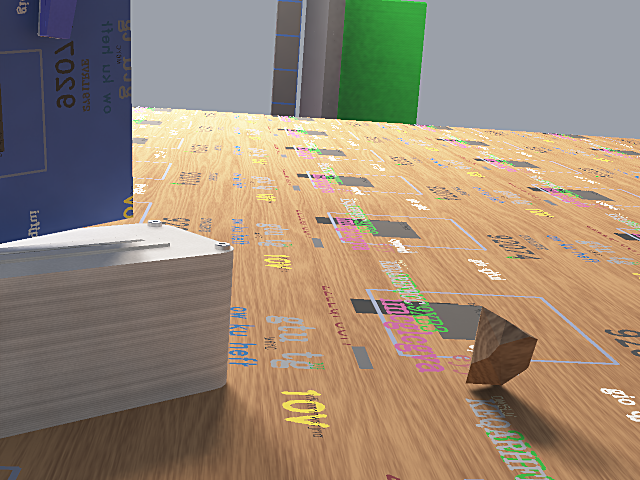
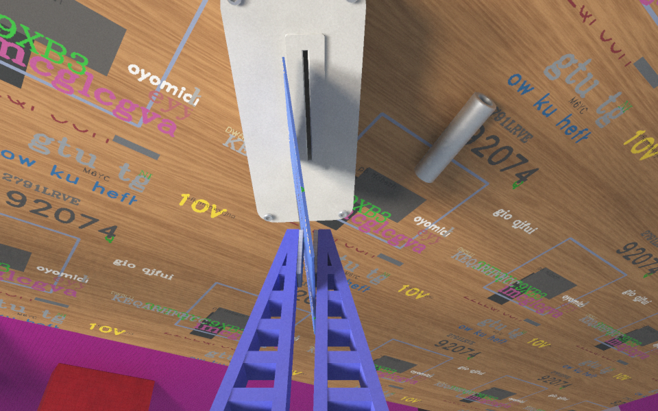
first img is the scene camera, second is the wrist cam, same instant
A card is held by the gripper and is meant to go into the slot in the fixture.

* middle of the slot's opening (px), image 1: x=65, y=247
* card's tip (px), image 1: x=58, y=232
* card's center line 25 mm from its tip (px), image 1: x=55, y=155
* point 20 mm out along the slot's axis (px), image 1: x=67, y=183
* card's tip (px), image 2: x=287, y=113
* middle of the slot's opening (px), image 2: x=307, y=111
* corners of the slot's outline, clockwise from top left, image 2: x=302, y=52, x=307, y=52, x=311, y=159, x=307, y=160
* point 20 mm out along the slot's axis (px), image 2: x=309, y=140
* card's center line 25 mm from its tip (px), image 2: x=293, y=155
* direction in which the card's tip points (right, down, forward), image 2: [-0.15, -0.79, 0.59]
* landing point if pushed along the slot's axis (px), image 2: x=287, y=109
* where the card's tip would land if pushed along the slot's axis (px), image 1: x=58, y=241
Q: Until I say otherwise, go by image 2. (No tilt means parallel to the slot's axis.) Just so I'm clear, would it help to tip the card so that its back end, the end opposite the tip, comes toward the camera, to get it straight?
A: Yes
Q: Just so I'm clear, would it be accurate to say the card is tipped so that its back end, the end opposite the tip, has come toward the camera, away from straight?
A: No
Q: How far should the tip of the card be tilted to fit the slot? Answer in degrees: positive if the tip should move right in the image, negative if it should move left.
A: +5.5°
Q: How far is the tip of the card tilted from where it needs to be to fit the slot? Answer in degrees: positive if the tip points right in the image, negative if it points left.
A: -5.5°
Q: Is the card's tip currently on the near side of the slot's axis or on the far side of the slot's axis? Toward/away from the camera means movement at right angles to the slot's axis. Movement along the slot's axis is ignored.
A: near side
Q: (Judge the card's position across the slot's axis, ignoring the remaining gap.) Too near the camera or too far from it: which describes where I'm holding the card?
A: Too near the camera.
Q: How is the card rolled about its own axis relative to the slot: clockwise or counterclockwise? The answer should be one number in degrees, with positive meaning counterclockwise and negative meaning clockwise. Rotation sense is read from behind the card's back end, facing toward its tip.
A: 0.0
